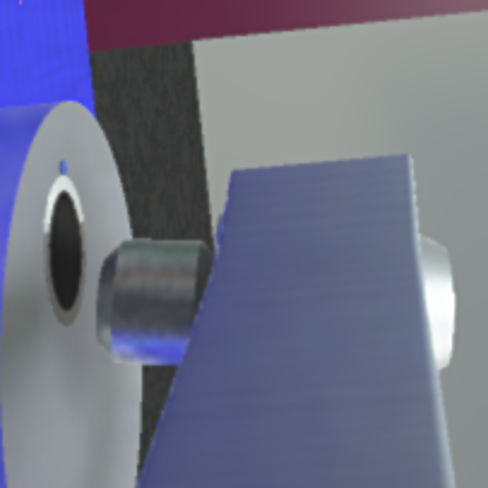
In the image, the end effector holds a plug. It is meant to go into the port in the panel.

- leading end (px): [103, 300]
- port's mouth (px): [65, 249]
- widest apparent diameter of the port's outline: 121 px
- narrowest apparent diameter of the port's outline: 34 px
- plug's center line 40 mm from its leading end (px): [424, 305]
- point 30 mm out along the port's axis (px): [298, 227]
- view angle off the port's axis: 74°
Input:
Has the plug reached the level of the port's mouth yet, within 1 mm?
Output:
no
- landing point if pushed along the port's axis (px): [61, 304]
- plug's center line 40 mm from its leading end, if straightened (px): [424, 269]
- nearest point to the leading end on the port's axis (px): [106, 245]
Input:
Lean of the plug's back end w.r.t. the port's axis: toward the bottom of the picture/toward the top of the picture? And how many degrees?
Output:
down, 6°
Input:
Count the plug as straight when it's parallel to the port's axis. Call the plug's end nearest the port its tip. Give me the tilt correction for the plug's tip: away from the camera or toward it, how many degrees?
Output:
Away from the camera, 6°
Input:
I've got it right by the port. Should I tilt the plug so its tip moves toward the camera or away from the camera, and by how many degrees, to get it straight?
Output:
Tip away from the camera, 6°
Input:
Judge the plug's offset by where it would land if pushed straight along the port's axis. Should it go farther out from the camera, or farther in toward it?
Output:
Farther out from the camera, 2.6 mm.
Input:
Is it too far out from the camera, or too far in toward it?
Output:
Too far in toward the camera, 2.6 mm.
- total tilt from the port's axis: 8°
